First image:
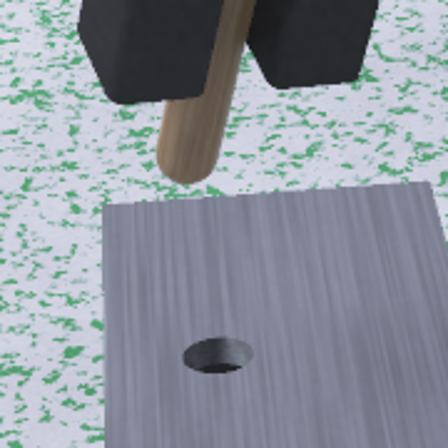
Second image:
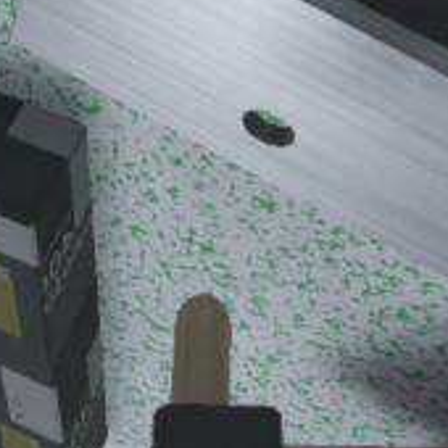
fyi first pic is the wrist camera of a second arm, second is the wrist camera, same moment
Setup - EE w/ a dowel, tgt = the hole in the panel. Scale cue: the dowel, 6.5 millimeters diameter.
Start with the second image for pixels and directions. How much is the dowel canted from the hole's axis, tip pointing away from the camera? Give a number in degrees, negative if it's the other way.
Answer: 11
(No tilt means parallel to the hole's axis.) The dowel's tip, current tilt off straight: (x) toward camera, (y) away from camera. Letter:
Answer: y
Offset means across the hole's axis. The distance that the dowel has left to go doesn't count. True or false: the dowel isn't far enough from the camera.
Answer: False
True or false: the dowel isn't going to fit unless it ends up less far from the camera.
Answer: True
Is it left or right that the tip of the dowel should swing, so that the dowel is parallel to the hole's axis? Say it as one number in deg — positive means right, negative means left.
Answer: 18
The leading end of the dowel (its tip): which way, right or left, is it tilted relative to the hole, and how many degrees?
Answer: Left, 18°
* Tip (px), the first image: (181, 175)
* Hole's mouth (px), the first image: (218, 355)
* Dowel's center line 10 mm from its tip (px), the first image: (198, 102)
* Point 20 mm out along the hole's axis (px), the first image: (207, 185)
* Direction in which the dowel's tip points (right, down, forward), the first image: [-0.21, 0.75, 0.63]
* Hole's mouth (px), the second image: (268, 128)
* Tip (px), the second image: (204, 298)
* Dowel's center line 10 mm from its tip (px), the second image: (200, 391)
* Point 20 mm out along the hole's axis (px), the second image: (213, 278)
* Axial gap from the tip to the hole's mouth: 21 mm
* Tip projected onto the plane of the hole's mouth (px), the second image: (263, 137)
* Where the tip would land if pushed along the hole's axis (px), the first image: (194, 357)
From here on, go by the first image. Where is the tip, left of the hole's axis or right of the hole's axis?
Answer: Left
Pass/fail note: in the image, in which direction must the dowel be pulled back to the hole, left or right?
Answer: Right
